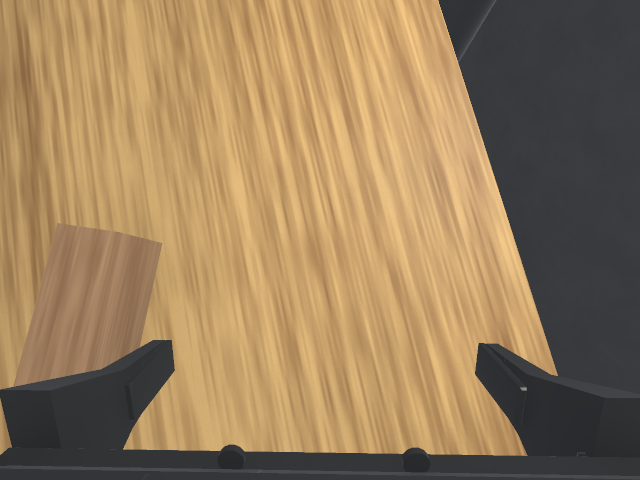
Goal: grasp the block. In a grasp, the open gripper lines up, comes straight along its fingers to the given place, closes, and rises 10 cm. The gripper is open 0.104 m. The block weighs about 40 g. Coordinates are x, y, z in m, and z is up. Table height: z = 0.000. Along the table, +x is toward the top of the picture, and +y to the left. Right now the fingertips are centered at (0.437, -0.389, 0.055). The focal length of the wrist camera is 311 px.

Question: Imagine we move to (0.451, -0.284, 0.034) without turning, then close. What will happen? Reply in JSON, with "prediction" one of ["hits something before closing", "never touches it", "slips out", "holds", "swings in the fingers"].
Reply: {"prediction": "holds"}

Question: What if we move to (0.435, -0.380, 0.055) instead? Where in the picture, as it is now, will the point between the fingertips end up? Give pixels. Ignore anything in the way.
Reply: (296, 363)

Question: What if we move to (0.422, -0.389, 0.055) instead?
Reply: (323, 405)

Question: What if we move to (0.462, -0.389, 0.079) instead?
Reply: (323, 286)

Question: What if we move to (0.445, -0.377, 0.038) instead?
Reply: (293, 328)
